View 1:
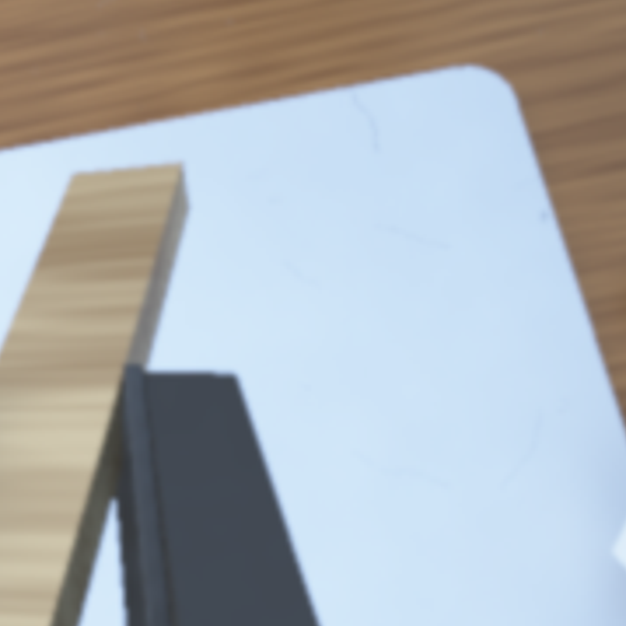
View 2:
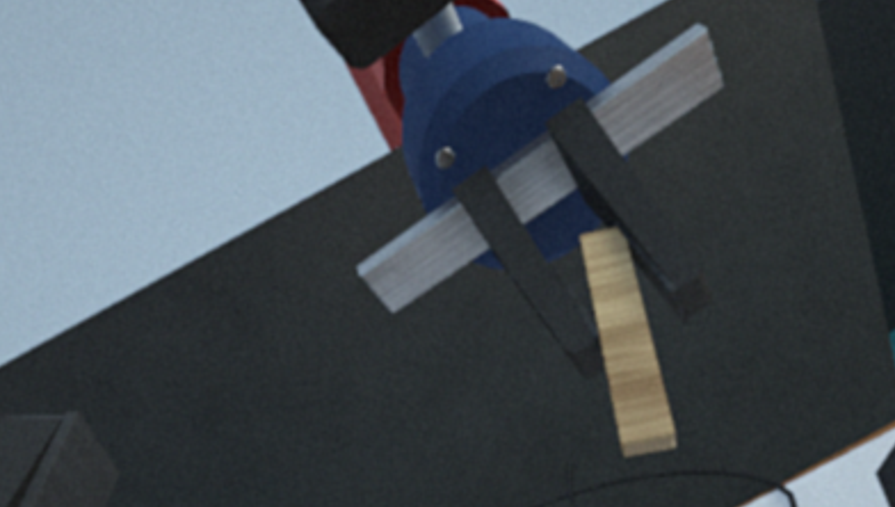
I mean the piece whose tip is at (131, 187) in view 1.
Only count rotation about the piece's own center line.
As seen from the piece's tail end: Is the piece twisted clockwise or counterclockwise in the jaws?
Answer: Counterclockwise
